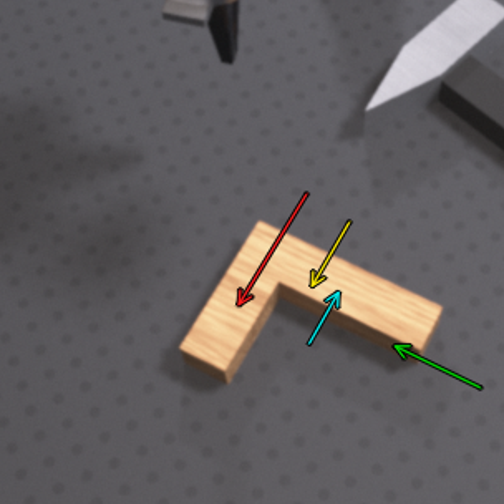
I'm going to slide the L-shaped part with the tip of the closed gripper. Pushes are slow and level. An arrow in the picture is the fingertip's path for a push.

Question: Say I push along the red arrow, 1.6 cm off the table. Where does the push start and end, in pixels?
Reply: From [306, 193] to [238, 304]

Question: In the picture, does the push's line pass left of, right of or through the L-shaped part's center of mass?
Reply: Left of it

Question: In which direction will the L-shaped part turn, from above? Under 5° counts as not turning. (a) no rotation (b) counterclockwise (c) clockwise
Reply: b
